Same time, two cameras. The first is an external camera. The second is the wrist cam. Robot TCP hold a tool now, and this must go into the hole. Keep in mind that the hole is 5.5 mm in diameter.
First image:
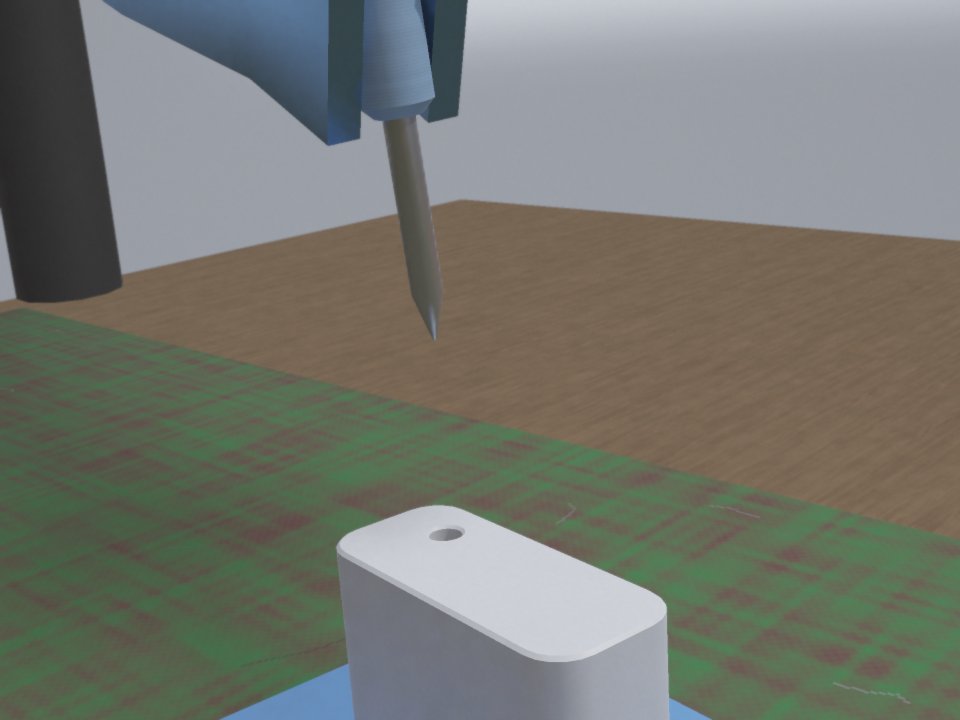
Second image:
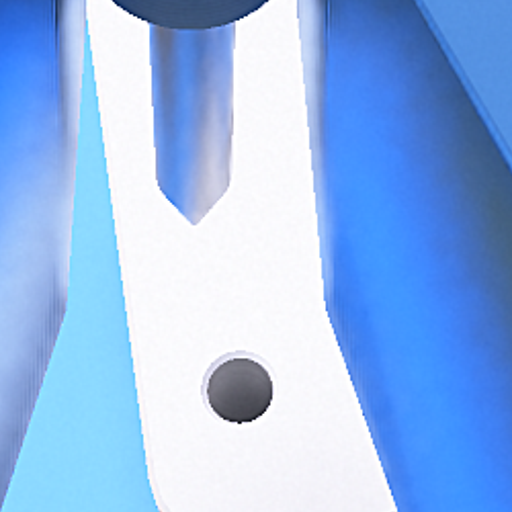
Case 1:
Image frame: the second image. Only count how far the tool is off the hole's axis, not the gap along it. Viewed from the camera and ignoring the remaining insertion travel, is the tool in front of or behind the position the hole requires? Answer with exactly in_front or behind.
behind
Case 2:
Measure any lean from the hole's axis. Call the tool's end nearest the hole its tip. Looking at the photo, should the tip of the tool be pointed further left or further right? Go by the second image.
It should be pointed further right.
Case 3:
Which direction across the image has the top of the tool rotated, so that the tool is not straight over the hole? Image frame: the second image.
Right
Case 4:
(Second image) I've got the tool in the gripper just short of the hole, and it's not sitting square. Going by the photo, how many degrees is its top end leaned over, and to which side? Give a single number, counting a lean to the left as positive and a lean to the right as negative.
-5°
